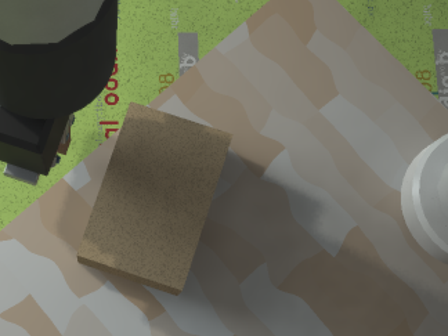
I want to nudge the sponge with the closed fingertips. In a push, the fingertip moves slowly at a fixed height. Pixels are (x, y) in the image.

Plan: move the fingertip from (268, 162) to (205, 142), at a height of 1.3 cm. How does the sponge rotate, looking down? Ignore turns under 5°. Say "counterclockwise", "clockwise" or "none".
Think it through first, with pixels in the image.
In the image, it goes mostly left.
The center of mass is at (154, 199).
The push's line passes above the center of mass.
Pushing left, above the center of mass, turns it counterclockwise.
Answer: counterclockwise
